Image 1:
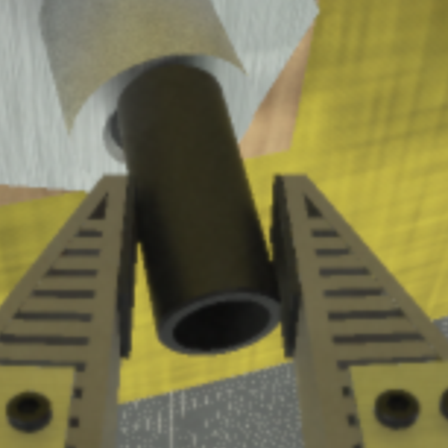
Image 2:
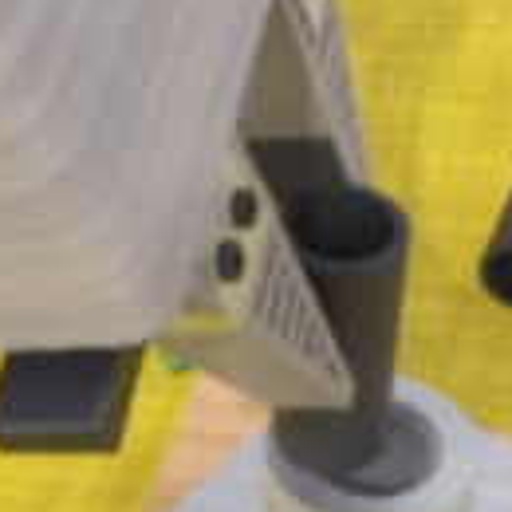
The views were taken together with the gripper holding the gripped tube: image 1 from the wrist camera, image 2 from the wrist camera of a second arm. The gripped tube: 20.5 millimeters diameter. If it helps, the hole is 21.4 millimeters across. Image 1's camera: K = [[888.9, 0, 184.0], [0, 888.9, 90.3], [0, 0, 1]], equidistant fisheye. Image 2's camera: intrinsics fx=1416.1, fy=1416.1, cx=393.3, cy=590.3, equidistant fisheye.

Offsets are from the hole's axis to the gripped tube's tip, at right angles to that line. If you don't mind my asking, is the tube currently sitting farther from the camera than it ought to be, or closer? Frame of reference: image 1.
closer
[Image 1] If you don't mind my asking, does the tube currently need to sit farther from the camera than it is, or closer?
farther
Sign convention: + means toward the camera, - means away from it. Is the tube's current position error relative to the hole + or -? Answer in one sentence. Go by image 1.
The error is +.
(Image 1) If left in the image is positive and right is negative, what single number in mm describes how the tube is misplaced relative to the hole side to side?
-2 mm
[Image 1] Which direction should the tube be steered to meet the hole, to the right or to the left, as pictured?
It should be steered to the left.
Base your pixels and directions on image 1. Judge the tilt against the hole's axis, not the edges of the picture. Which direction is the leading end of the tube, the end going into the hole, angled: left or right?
right
